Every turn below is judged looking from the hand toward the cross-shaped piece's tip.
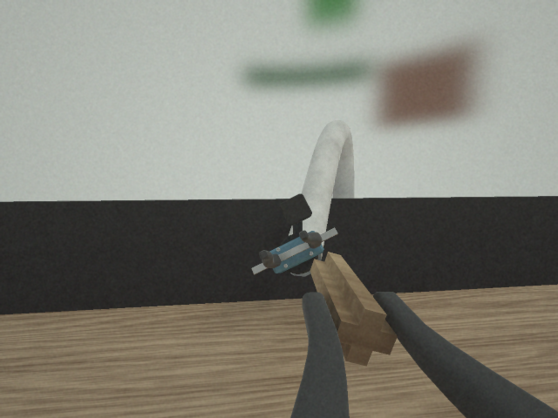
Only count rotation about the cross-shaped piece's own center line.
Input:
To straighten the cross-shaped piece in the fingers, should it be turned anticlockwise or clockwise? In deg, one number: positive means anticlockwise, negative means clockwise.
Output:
16.5
